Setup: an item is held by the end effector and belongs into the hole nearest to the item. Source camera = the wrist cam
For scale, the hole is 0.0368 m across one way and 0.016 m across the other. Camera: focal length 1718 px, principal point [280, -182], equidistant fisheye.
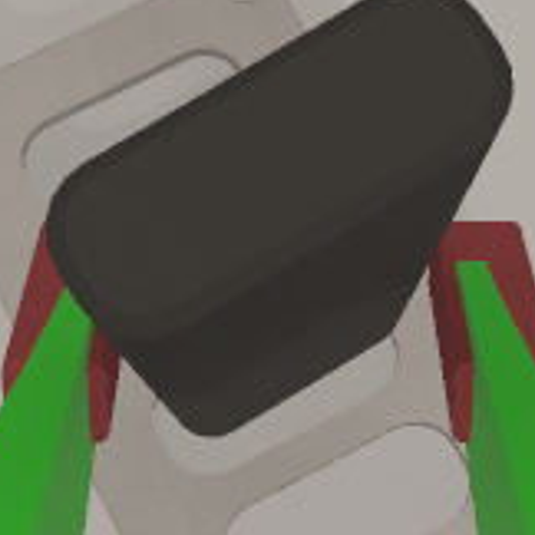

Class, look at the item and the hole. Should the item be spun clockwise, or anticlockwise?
clockwise
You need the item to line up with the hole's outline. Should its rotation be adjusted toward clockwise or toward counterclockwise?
It should be adjusted toward clockwise.
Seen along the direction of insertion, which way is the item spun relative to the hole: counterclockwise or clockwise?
It's spun counterclockwise.
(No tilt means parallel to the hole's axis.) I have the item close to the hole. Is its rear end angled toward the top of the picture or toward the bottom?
Bottom
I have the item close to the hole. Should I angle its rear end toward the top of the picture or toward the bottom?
Top
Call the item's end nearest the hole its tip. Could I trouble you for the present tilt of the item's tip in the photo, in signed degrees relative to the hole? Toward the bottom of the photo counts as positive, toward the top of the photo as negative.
-4°
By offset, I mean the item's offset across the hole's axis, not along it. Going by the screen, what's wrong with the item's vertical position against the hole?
It's high
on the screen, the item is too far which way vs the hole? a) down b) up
b
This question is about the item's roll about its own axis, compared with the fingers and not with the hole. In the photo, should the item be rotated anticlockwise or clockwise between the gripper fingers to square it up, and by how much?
It should be rotated 32° clockwise between the fingers.
